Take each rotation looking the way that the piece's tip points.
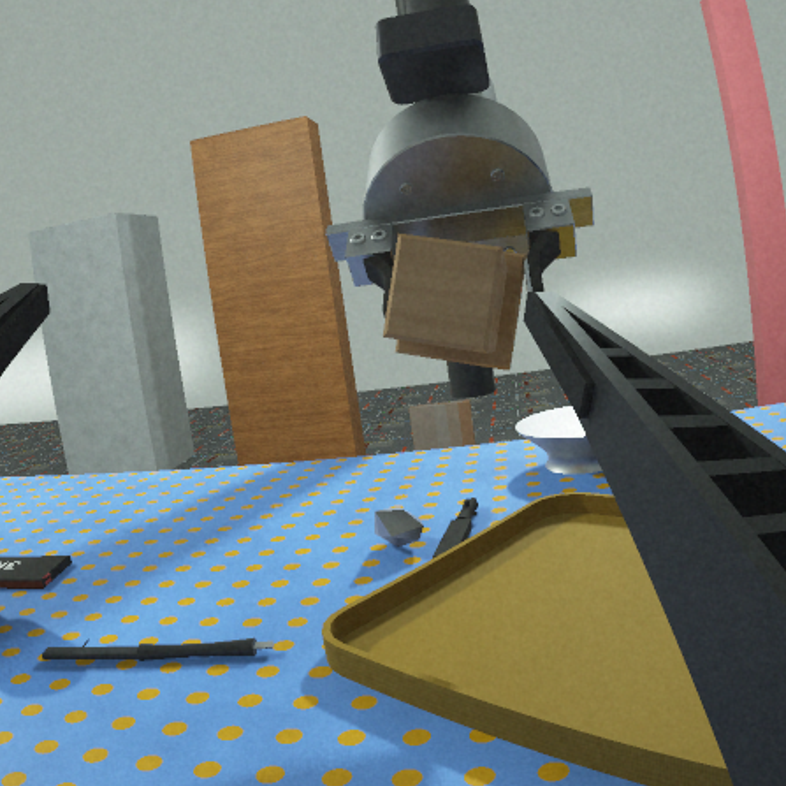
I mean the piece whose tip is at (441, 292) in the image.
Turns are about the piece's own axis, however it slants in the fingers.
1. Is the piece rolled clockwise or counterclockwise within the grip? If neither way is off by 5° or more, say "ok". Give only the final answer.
Counterclockwise
